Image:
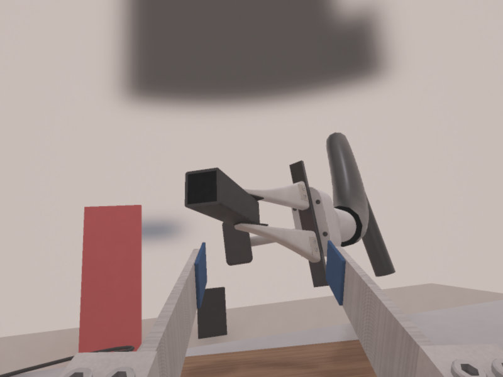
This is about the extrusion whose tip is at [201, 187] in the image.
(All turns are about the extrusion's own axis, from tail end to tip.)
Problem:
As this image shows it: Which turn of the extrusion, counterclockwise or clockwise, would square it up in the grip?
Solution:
Counterclockwise
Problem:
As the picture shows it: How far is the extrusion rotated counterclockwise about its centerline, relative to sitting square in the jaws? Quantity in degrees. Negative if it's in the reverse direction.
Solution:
-6
